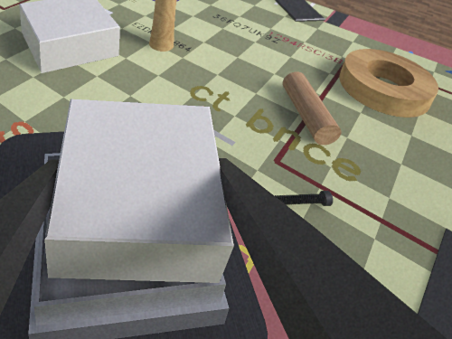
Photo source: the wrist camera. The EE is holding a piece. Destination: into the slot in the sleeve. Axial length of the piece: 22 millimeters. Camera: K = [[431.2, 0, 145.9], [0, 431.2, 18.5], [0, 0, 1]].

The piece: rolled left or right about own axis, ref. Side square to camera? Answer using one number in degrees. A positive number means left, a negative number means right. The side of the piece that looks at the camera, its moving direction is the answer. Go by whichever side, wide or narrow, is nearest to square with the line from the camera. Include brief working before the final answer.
Across its bottom, its midline runs from [62, 199] to [206, 205]
Square to the camera, that would run from [64, 192] to [206, 212]
So it's rolled about 6° right
=> -6

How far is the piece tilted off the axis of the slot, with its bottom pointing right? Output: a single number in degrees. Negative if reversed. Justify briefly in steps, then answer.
Bottom at [135, 202]
20 mm back along its center line: [140, 165]
If it were straight, that would be at [138, 160]
The difference has a component of 1.6 px right
At about 3.2 px/mm, that's 1.6 / 3.2 = 0.5 mm
Its top leans asin(0.5 / 20) = 1° that way, so its bottom points left
=> -1

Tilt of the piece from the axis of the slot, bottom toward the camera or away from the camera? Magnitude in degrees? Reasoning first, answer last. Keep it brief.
Bottom at [135, 202]
20 mm back along its center line: [140, 165]
If it were straight, that would be at [138, 160]
The difference has a component of 5.0 px toward the camera
At about 2.5 px/mm, that's 5.0 / 2.5 = 2.0 mm
Its top leans asin(2.0 / 20) = 6° that way, so its bottom points away from the camera
=> Away, 6 degrees

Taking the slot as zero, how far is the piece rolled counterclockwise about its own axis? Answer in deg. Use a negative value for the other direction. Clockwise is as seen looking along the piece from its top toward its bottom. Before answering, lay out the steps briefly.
Across its bottom, its midline runs from [62, 199] to [206, 205]
Matched to the slot, that would run from [62, 208] to [204, 196]
So it's rolled about 7° clockwise
=> -7

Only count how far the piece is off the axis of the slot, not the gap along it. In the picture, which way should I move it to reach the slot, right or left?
left
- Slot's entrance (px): [123, 210]
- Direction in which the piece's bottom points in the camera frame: [-0.09, 0.81, 0.58]
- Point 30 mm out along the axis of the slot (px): [127, 147]
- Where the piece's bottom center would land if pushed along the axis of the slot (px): [134, 211]
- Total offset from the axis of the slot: 3.8 mm
